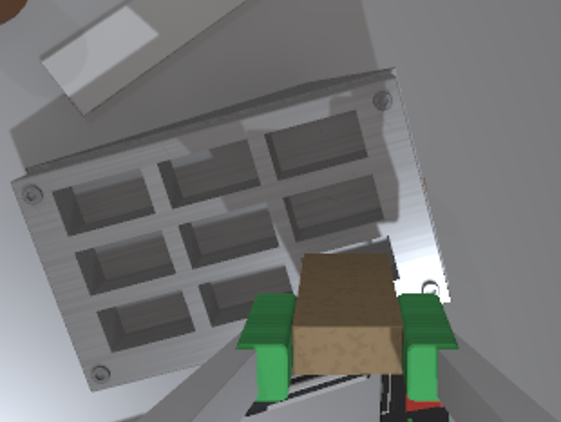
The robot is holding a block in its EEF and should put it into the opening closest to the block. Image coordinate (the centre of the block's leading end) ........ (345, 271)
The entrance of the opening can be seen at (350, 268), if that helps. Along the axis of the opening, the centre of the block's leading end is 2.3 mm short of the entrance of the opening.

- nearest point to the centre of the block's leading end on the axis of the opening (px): (350, 271)
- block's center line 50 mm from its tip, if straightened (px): (347, 336)
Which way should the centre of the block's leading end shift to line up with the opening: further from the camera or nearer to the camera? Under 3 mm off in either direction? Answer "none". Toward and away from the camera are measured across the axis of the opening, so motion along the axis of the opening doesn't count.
none
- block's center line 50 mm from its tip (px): (347, 336)
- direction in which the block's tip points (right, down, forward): [-0.01, -0.25, 0.97]
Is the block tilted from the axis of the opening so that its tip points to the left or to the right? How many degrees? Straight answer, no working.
0 degrees
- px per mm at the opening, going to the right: 3.3
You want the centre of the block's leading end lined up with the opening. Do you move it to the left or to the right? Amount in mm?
right, 1.5 mm
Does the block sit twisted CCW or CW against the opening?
It sits twisted 15° CW.
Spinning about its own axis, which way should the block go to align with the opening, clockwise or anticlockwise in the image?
It should go anticlockwise.
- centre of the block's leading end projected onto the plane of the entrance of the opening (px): (345, 269)
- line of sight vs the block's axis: 18 degrees
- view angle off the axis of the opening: 18 degrees
